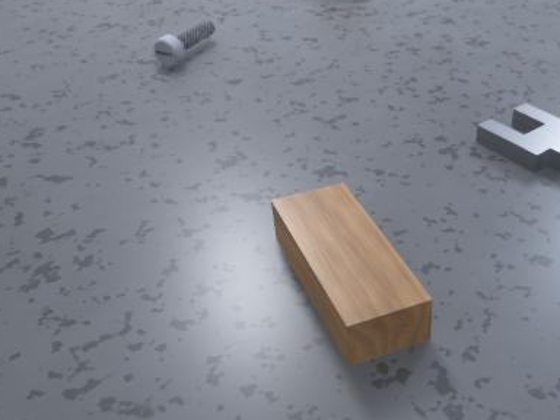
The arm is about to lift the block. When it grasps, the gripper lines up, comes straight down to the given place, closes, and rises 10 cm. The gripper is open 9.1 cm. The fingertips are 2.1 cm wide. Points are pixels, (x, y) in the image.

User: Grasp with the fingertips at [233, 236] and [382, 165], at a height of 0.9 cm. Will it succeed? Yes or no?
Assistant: No
